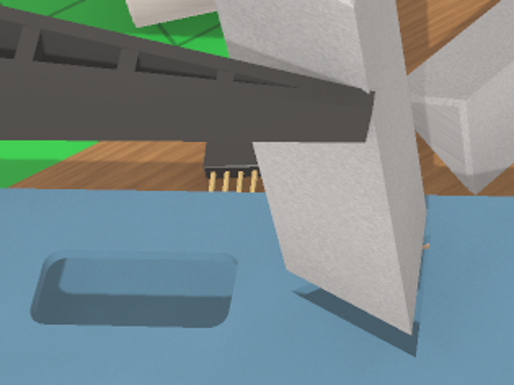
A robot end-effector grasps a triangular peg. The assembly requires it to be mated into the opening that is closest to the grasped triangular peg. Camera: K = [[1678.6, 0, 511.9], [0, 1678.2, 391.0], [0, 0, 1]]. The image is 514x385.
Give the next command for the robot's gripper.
It's lined up and straight, so guide it straight in.
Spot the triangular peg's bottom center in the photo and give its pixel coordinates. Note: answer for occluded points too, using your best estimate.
[375, 274]
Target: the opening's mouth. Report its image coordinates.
[379, 293]
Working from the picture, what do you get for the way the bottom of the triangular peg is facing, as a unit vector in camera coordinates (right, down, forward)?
[0.05, 0.56, 0.83]
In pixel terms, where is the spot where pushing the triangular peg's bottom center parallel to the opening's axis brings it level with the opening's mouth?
[379, 293]
